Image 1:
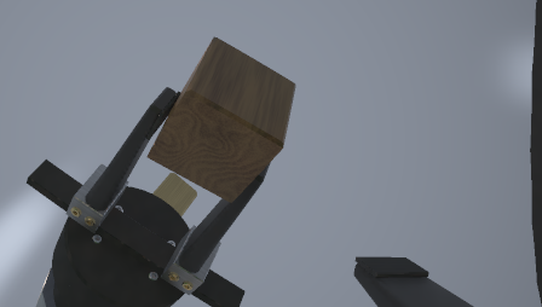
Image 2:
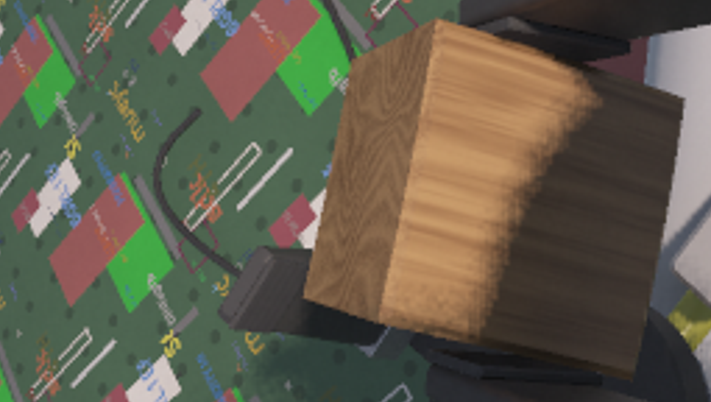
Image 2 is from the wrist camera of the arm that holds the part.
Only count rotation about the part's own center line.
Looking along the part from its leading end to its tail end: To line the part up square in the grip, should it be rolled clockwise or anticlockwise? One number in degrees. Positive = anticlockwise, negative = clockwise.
-7
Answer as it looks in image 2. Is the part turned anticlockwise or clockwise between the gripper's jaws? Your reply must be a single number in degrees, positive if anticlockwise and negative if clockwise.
-7
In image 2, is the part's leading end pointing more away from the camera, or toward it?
away
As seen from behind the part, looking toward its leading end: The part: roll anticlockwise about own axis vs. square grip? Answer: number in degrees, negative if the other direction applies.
-7
